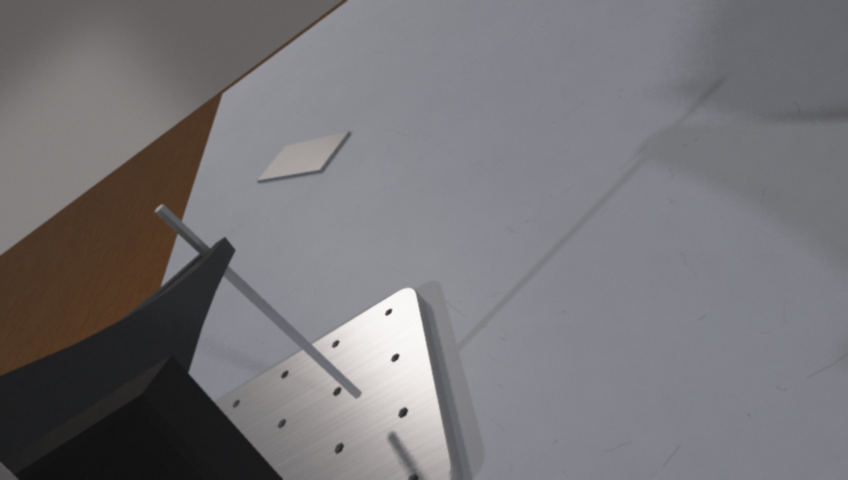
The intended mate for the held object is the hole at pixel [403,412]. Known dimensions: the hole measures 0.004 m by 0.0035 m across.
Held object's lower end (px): (358, 395)
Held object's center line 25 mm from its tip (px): (307, 347)
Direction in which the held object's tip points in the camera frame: [0.53, 0.68, 0.51]
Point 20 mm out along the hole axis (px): (364, 377)
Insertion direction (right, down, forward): [0.54, 0.66, 0.53]
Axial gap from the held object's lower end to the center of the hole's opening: 9.8 mm
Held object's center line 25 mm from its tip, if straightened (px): (306, 349)
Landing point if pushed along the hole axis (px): (376, 411)
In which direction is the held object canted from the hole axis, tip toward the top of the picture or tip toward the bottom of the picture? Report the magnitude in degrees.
1 deg down
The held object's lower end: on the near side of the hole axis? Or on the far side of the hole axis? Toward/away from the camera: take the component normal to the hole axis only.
Far side
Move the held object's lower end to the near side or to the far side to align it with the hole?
Near side
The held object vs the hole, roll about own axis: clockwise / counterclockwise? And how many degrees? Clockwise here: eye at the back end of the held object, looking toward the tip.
Can't tell exactly from this view: somewhere between 15 deg clockwise and 19 deg counterclockwise. A closer look or another angle would help.
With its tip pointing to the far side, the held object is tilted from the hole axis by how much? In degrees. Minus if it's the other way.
-1
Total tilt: 2 deg
